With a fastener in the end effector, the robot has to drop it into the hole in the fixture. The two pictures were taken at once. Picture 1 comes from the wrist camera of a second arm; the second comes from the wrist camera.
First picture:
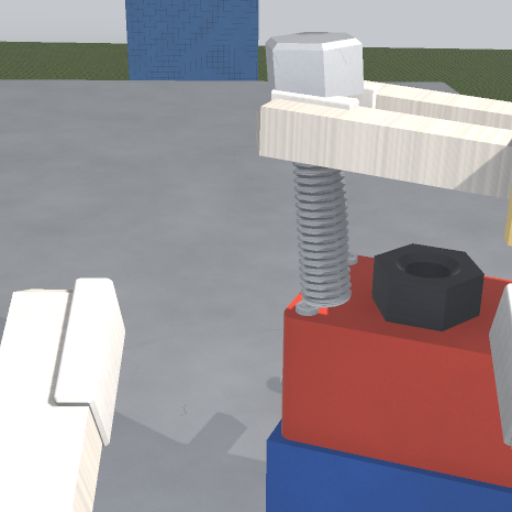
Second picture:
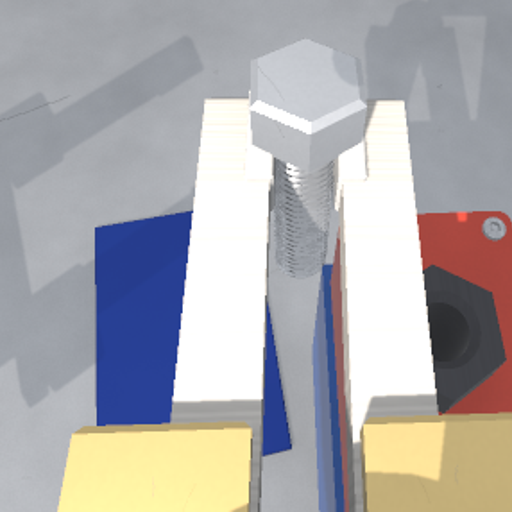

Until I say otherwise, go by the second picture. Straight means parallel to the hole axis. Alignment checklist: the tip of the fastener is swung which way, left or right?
right

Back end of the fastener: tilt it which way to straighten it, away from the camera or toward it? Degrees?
Toward the camera, 5°

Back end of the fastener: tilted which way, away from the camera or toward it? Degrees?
Away from the camera, 5°

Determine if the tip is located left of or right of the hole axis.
Left

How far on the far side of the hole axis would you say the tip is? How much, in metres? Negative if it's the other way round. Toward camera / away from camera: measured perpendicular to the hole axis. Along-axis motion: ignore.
0.0057
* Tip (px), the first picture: [326, 297]
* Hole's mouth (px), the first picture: [428, 264]
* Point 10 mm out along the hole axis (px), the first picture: [431, 228]
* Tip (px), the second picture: [300, 255]
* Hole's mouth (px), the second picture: [442, 328]
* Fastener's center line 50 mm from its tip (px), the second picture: [306, 115]
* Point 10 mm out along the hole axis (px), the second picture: [452, 313]
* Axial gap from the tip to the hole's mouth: 0.0006 m
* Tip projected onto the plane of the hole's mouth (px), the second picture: [300, 256]
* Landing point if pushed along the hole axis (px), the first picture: [326, 300]
